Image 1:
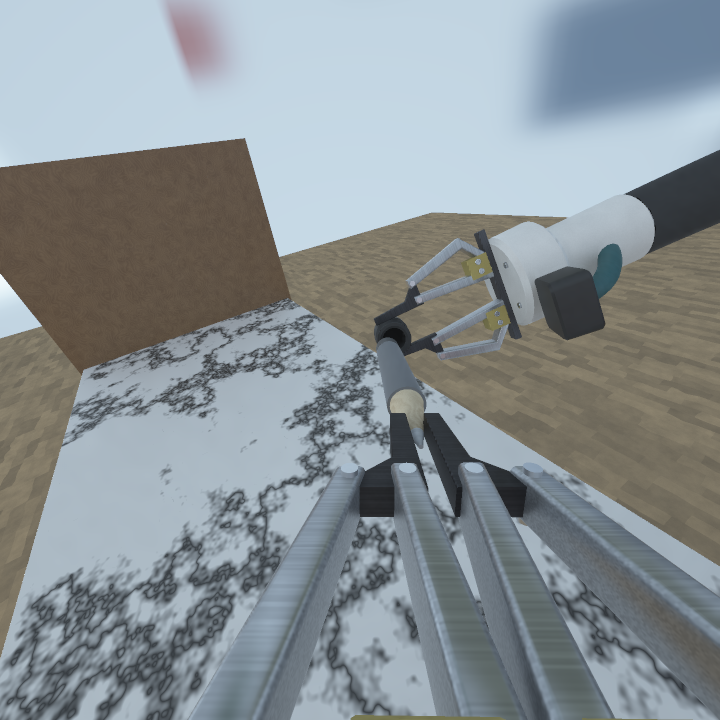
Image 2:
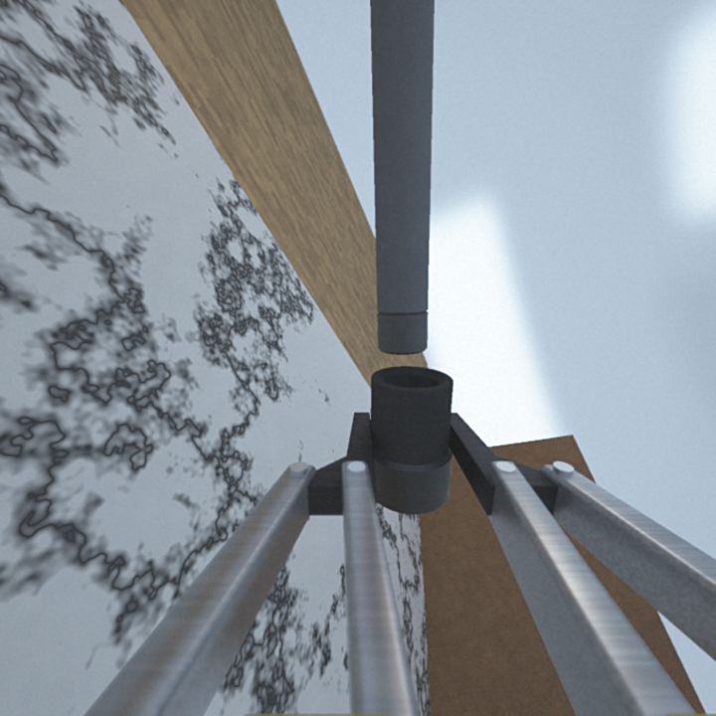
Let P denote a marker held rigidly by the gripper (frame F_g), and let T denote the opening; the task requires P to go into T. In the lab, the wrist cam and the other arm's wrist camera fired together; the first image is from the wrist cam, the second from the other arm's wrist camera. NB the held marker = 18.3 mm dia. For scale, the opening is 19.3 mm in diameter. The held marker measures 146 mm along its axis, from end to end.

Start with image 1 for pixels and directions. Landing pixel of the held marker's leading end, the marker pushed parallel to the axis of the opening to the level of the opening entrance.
(386, 346)

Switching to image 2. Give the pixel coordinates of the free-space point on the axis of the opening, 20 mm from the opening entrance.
(414, 320)

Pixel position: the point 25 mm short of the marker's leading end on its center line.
(402, 280)

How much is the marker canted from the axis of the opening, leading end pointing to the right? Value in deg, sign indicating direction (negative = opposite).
2

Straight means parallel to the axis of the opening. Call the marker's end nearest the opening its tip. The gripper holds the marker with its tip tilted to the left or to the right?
The tip is tilted to the right.

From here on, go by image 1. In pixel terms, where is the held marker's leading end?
(387, 348)

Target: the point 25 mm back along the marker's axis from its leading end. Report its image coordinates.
(390, 356)

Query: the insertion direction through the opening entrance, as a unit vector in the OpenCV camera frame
[0.02, -0.25, 0.97]

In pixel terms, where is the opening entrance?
(394, 339)

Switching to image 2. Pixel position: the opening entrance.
(411, 376)

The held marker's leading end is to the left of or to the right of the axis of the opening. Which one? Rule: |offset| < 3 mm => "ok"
left

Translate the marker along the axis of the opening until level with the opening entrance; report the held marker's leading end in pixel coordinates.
(401, 370)

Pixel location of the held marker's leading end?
(402, 349)

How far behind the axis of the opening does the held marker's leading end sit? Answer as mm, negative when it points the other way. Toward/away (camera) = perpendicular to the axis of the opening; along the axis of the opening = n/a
7.6

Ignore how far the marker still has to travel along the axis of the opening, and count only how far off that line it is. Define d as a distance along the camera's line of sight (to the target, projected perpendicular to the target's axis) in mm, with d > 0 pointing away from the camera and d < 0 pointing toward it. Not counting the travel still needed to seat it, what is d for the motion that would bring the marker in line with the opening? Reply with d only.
-7.6

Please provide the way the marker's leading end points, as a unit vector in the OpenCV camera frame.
[0.04, 0.97, 0.25]
